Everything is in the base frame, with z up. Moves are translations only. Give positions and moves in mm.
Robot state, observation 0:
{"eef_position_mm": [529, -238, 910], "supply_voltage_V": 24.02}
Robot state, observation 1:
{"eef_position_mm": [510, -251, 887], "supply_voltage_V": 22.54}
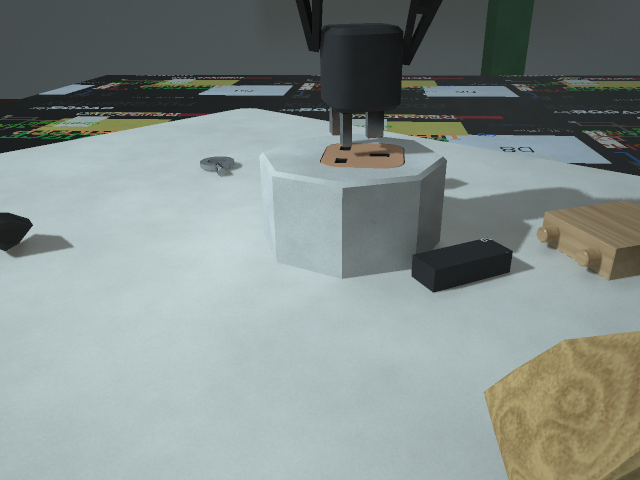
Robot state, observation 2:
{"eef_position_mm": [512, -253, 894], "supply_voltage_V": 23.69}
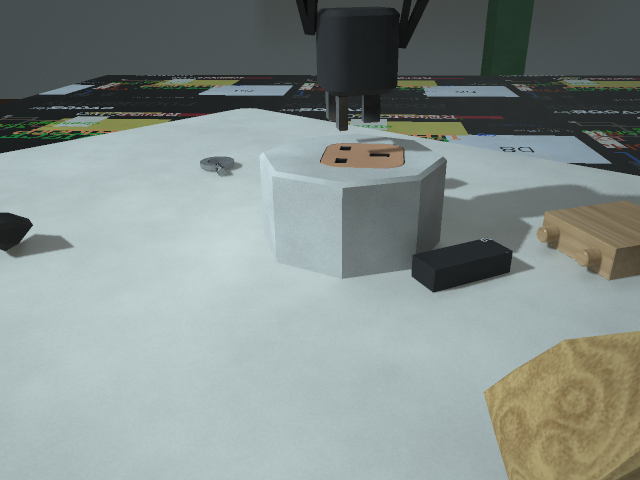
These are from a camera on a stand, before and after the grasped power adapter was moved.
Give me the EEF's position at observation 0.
[529, -238, 910]

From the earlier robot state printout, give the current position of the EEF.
[512, -253, 894]
